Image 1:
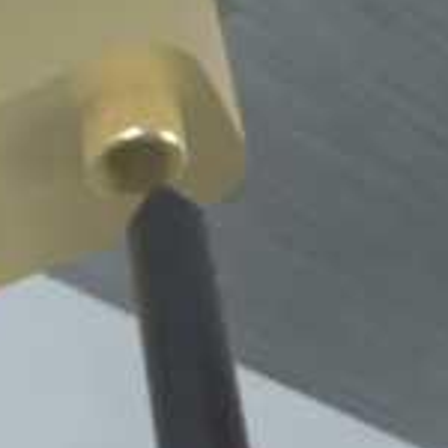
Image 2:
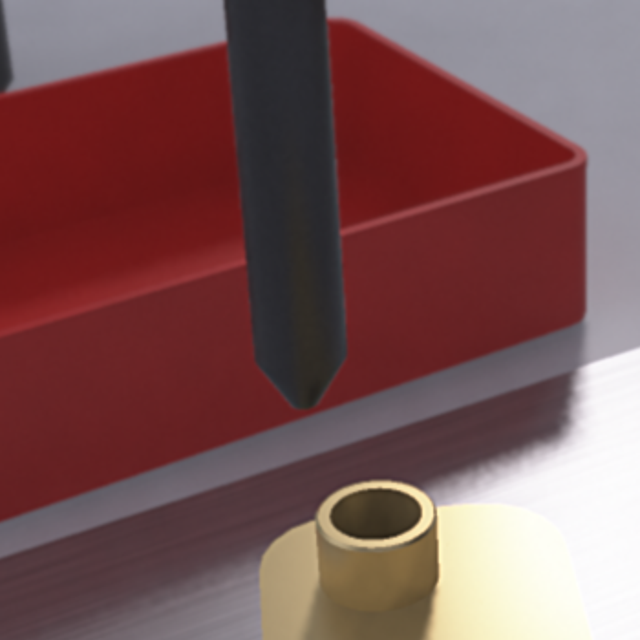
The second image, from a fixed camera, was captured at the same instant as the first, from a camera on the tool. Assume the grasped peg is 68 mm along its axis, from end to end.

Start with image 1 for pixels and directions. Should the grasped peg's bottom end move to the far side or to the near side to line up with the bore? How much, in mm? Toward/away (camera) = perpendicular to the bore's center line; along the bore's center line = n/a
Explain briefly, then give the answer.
Image 1: leading end at [160, 192], bore at [137, 168]
Image 2: leading end at [304, 402], bore at [376, 513]
Let g be the gap along the axis, d the offset away from image 1's camera, and s the offset to the right in image 1
s ≈ 2.5 mm
In image 1 it looks 3.5 mm out along the axis: 0.73 g + 0.69 d - 0.01 s = 3.5
In image 2 it looks -7.3 mm across the axis (right is positive): 0.97 d + 0.24 s = -7.3
Solving: g = 12.5 mm, d = -8.1 mm
So: 8.1 mm to the far side
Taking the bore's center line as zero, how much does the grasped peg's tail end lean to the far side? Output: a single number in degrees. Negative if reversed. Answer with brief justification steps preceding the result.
Leading end at [160, 192]
30 mm back along its center line: [191, 382]
If it were straight, that would be at [191, 382]
The difference has a component of 0.0 px to the near side
At about 4.8 px/mm, that's 0.0 / 4.8 = 0.0 mm
Its tail end leans asin(0.0 / 30) = 0° that way
So: 0
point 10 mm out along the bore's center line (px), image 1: [145, 222]
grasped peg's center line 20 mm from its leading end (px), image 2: [292, 241]
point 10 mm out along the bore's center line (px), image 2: [371, 438]
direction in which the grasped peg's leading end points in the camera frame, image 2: [0.02, 0.88, 0.48]
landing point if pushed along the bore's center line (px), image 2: [311, 495]
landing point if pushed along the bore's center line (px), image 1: [149, 122]
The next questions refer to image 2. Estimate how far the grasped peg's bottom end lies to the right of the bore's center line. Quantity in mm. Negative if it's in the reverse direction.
-7.2
